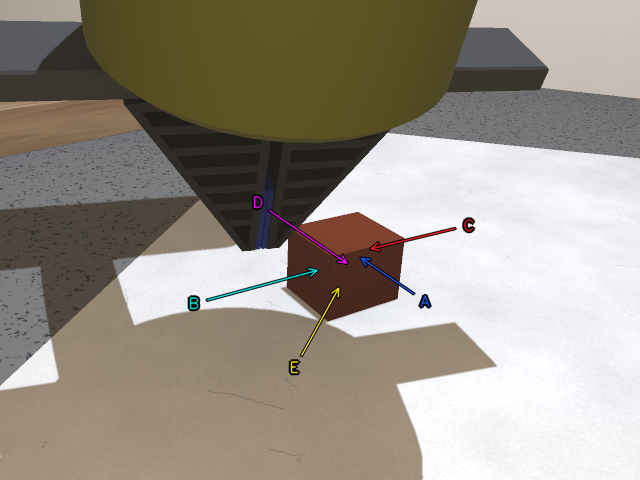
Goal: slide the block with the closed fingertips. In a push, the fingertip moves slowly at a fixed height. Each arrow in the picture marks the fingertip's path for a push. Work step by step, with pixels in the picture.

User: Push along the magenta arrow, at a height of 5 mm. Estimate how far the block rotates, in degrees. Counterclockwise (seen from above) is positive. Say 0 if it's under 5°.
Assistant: Center of mass: [343, 263]
Path: [269, 210] to [346, 263]
Looking along the push, its line passes 7 mm left of the center of mass.
Pushing on the left turns it clockwise.
Answer: -15
